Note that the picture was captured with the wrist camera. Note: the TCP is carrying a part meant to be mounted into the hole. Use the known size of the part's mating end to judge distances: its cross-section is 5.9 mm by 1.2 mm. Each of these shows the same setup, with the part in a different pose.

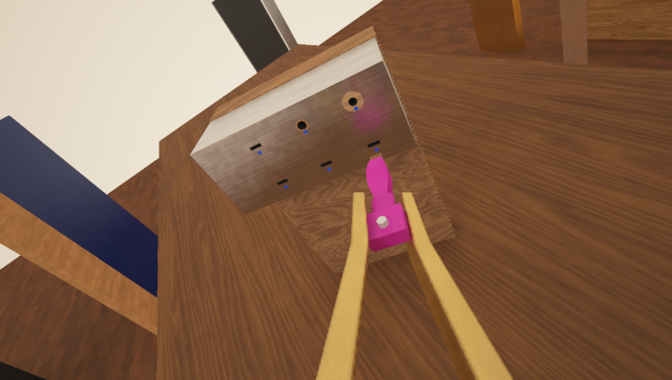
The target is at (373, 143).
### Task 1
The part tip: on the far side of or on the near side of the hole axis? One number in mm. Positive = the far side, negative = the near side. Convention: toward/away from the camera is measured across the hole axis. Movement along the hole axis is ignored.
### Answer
-0.2
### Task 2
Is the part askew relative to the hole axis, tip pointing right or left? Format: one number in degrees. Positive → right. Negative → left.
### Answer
0
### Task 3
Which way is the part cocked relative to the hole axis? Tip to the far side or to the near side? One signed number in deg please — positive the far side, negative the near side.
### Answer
0
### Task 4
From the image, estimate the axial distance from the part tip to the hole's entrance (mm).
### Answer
11.2

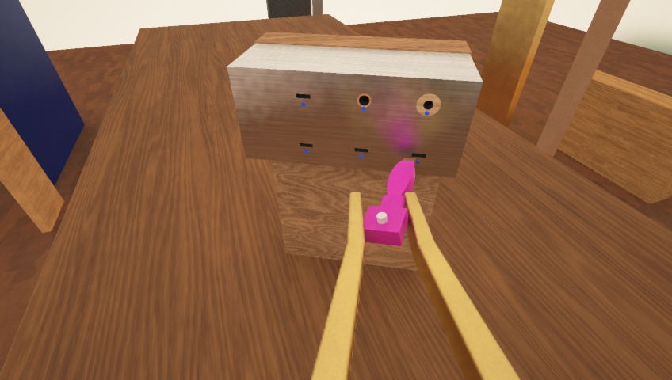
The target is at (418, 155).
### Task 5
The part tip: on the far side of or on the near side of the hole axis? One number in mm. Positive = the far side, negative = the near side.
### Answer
+1.1
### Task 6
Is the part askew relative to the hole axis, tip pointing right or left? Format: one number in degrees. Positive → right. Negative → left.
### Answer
+11
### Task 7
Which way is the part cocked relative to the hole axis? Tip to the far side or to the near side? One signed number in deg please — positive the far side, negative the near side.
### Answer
+2
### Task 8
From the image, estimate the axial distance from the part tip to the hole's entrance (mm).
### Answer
0.7

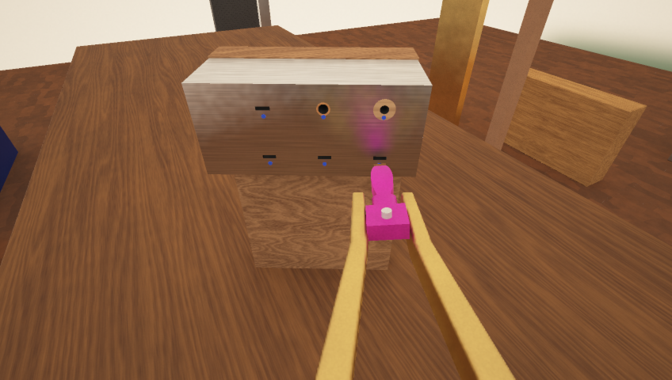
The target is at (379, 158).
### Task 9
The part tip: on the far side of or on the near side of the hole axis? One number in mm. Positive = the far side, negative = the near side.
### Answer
+2.0
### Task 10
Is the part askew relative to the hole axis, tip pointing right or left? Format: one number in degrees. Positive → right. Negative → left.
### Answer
0
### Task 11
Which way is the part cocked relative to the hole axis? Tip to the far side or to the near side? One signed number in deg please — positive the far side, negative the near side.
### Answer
+8
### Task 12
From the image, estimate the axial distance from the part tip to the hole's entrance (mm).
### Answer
2.8

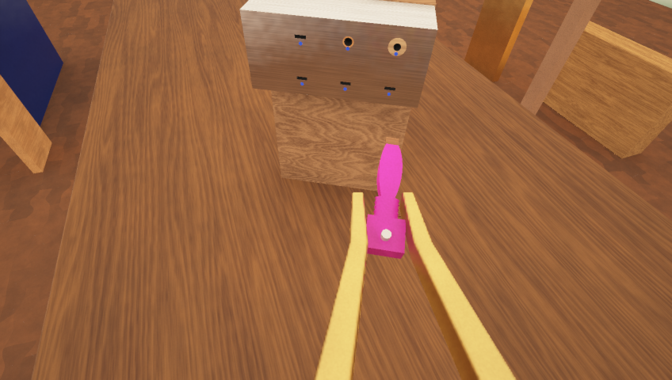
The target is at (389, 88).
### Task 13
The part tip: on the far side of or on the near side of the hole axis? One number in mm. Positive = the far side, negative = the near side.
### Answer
-11.7
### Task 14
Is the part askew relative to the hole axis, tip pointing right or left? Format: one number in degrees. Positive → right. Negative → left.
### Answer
+1
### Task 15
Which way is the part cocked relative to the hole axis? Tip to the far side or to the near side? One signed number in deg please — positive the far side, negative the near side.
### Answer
-13
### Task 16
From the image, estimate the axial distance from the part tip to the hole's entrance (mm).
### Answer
65.1

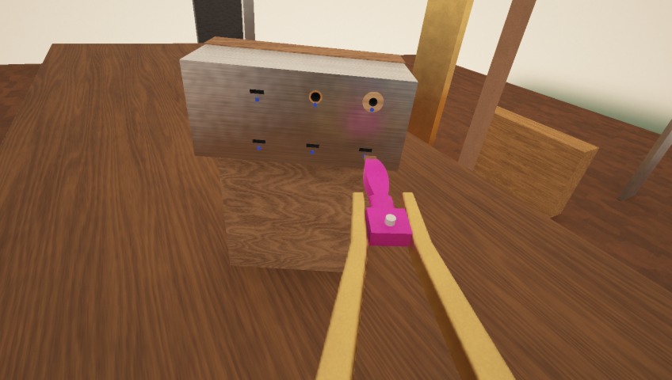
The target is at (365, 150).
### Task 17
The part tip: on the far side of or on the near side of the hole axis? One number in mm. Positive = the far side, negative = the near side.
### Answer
-2.4
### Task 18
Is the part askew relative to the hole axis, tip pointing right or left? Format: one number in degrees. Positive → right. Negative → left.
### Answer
-1
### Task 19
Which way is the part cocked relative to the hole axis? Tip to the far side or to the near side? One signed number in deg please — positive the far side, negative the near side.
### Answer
-5
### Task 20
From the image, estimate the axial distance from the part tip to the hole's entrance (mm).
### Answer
12.6
